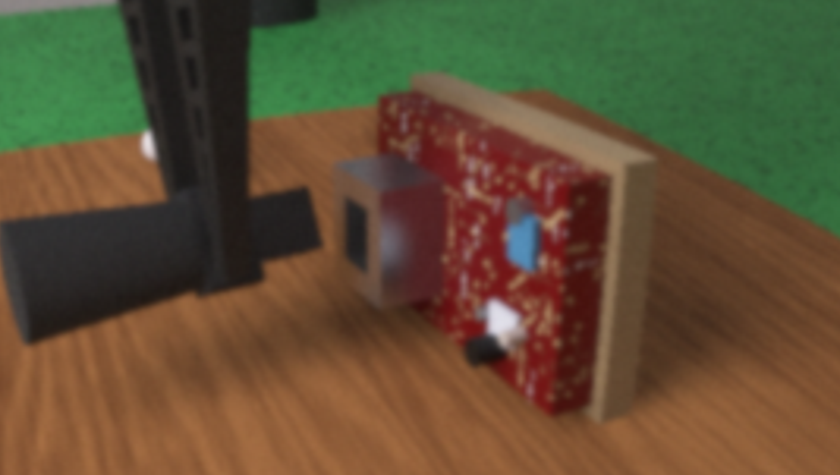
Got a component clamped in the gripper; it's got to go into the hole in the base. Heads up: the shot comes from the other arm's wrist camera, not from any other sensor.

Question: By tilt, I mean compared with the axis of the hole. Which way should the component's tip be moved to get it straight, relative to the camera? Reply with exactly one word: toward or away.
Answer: toward
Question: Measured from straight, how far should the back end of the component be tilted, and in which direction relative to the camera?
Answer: 5°, away from the camera
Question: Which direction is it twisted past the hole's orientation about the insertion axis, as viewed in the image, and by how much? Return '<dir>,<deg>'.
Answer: counterclockwise,28
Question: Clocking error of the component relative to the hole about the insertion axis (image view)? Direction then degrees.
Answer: CCW 28 deg
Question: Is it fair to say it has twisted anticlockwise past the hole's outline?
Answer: Yes
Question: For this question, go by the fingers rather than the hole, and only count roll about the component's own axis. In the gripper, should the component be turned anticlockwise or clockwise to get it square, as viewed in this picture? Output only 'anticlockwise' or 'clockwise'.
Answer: clockwise
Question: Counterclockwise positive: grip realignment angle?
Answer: -18°
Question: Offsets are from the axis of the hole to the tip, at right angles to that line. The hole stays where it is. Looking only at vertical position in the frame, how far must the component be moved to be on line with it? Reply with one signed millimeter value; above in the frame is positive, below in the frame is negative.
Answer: -5.1 mm
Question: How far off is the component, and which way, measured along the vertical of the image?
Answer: 5.1 mm toward the top
